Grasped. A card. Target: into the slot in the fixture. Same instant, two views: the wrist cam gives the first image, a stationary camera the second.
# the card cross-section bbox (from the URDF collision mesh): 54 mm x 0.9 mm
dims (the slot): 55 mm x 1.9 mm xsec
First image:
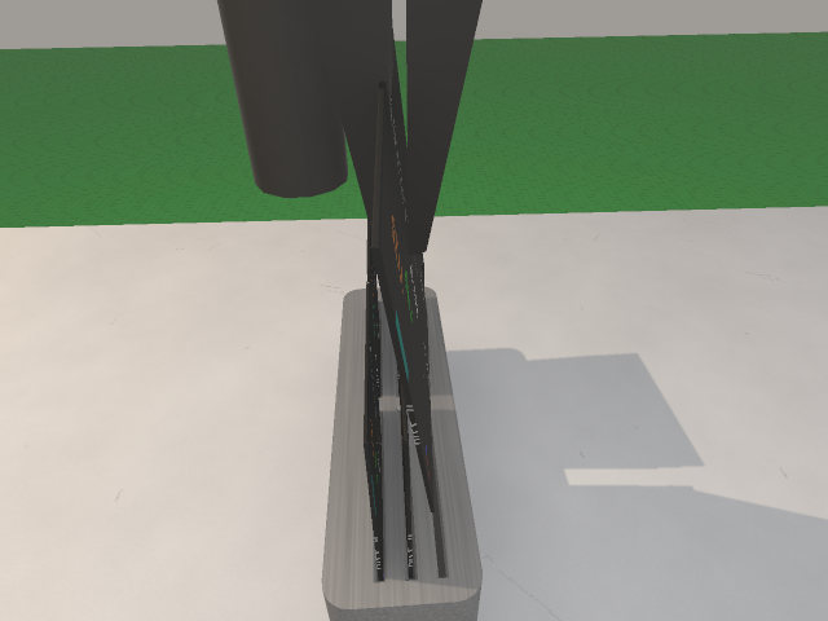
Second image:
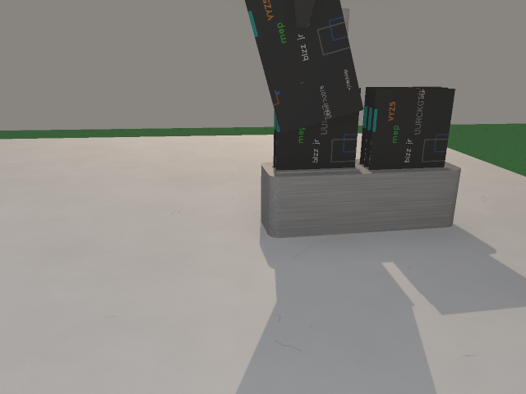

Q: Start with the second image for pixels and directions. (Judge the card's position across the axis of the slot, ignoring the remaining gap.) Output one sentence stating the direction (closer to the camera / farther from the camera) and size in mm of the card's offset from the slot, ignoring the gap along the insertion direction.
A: The card is 1 mm farther from the camera.

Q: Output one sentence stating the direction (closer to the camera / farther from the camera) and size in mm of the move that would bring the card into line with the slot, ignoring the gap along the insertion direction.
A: Move it 1 mm closer to the camera.

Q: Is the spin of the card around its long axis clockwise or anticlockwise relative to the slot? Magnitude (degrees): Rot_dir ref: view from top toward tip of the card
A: 4° clockwise

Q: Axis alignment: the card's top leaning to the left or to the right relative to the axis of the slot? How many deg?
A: 17° left

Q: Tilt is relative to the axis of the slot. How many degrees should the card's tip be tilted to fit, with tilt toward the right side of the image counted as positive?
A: -17°

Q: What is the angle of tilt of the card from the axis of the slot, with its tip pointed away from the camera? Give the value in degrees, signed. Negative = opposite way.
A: 0

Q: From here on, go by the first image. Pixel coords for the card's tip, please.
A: [428, 402]

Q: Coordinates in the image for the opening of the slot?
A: [432, 479]

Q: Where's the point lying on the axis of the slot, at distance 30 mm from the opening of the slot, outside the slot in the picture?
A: [433, 407]

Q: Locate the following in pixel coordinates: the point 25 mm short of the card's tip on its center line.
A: [420, 349]

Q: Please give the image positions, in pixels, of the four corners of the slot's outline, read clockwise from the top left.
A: [422, 408], [427, 408], [446, 573], [438, 573]

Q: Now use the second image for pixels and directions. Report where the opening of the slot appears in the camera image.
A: [319, 171]

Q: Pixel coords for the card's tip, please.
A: [322, 122]

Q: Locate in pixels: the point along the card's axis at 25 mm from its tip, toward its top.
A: [312, 82]

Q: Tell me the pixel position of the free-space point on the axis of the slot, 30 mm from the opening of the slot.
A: [321, 124]

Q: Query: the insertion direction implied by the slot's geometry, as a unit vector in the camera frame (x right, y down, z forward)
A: [-0.01, 0.95, 0.31]

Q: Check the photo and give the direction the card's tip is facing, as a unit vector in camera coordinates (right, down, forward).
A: [0.27, 0.93, 0.26]

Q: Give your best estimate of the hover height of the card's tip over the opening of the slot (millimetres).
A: 31

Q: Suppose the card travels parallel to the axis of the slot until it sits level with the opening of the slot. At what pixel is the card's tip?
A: [319, 170]

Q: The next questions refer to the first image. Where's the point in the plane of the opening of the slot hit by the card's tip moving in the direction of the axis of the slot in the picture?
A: [428, 477]
